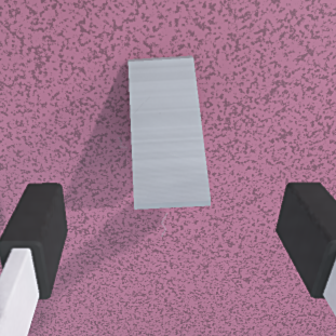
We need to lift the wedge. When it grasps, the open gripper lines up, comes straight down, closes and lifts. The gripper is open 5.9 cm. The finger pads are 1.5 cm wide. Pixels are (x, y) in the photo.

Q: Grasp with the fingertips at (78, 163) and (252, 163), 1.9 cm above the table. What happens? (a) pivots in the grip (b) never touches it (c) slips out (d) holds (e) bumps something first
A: d
